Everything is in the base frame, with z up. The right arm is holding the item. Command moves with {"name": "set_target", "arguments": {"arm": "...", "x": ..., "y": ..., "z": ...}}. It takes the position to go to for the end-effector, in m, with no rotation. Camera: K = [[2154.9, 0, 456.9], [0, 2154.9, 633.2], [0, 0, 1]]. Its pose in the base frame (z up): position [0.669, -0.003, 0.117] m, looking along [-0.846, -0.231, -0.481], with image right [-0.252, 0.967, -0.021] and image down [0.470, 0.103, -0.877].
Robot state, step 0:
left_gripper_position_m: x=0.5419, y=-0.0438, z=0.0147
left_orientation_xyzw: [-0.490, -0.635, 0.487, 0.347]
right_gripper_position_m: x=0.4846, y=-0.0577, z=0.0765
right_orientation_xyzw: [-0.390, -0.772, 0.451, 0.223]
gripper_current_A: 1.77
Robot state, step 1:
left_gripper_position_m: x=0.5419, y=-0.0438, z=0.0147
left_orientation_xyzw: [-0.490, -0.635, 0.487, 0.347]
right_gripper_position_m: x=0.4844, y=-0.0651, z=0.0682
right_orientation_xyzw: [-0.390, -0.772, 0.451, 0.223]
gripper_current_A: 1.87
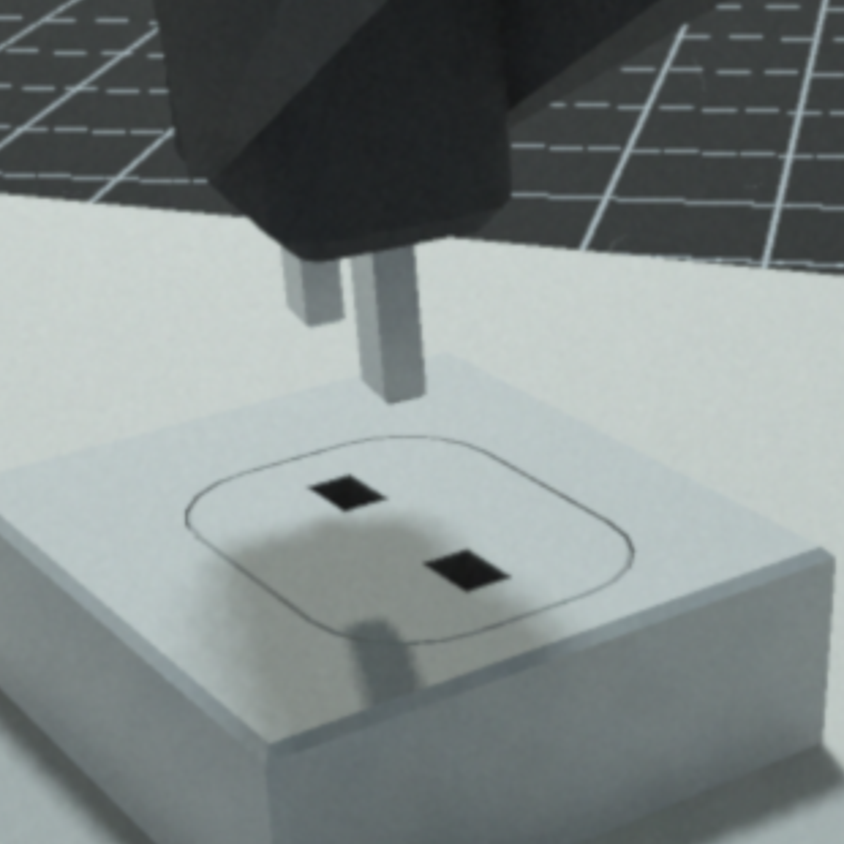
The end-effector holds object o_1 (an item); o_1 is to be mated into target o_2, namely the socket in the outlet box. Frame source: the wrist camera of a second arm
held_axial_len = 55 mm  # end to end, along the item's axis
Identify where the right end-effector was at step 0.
x=0.4846, y=-0.0577, z=0.0765

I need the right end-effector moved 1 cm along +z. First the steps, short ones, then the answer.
Now at x=0.4844, y=-0.0651, z=0.0682
Move by x=0.0000, y=0.0000, z=0.0100
x: 0.4844 + 0.0000 = 0.4844
y: -0.0651 + 0.0000 = -0.0651
z: 0.0682 + 0.0100 = 0.0782
So: {"name": "set_target", "arguments": {"arm": "right", "x": 0.4844, "y": -0.0651, "z": 0.0782}}

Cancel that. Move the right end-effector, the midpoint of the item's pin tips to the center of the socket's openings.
{"name": "set_target", "arguments": {"arm": "right", "x": 0.4811, "y": -0.0617, "z": 0.0482}}

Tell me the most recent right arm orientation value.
[-0.390, -0.772, 0.451, 0.223]
